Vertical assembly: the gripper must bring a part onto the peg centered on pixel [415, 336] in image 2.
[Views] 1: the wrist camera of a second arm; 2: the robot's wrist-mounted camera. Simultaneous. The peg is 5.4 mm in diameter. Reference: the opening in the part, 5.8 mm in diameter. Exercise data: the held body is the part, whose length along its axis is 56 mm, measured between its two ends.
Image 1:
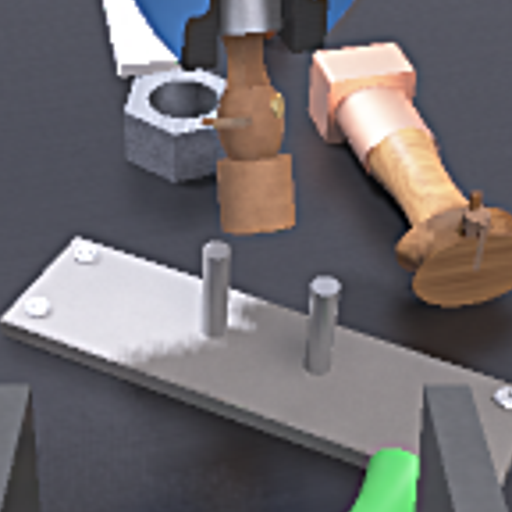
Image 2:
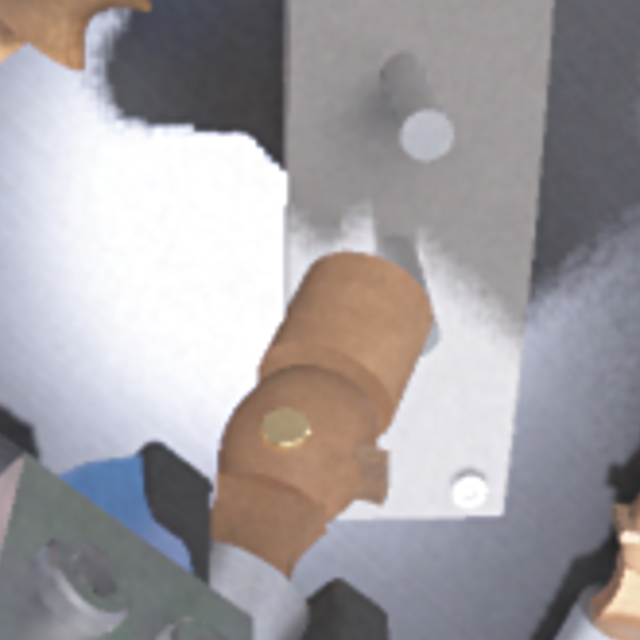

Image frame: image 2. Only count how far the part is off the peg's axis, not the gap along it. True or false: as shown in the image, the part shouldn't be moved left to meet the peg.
True
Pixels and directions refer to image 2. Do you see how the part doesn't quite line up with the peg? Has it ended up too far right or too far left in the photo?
It's ended up too far left.
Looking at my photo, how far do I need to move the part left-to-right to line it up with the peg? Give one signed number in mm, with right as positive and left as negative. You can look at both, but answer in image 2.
+4.1 mm
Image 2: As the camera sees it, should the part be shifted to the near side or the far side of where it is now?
the far side
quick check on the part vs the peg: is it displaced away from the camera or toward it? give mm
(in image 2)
toward the camera, 7.3 mm
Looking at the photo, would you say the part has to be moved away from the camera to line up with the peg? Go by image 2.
Yes
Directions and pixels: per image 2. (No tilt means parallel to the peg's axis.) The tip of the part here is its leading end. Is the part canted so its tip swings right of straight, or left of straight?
Right
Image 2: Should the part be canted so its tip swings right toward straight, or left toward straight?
Left
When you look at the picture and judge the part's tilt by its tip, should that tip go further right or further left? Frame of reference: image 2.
The tip should go further left.
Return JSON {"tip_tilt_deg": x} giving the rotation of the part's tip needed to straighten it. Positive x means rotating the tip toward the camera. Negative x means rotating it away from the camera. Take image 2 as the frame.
{"tip_tilt_deg": -14}
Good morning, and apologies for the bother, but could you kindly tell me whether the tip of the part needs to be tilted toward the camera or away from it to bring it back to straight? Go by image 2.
Away
